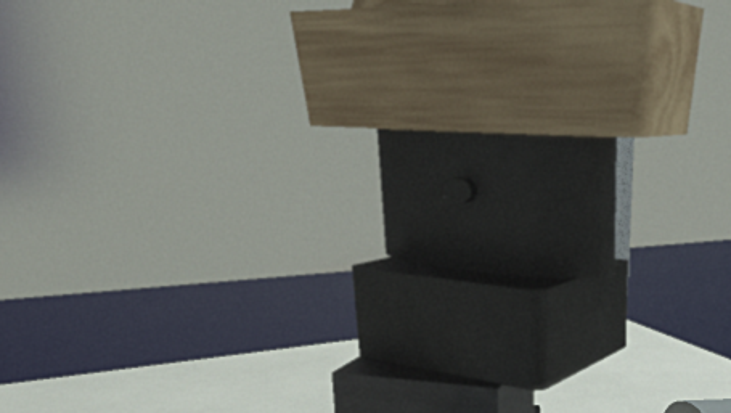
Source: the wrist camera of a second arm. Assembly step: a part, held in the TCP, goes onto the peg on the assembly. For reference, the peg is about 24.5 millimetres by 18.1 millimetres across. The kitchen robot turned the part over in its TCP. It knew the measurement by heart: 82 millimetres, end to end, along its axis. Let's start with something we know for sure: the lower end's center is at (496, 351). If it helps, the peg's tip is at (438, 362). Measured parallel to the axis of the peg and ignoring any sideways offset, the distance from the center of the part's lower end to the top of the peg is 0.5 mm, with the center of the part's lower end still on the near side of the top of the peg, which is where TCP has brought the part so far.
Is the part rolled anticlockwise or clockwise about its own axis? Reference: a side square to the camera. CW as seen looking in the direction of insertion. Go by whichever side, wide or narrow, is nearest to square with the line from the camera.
Clockwise

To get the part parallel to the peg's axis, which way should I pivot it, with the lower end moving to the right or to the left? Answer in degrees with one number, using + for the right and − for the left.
-1.1

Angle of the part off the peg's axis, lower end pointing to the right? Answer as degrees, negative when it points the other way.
+1.1

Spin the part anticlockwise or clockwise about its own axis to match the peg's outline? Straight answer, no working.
Anticlockwise

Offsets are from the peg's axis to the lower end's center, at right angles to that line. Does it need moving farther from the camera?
No.

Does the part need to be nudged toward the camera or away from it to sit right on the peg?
Toward it
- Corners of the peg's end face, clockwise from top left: (331, 372), (387, 339), (534, 352), (498, 388)
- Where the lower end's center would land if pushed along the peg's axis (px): (496, 354)
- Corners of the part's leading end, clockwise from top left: (353, 357), (462, 320), (630, 346), (541, 393)
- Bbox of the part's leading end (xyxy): [353, 320, 630, 393]
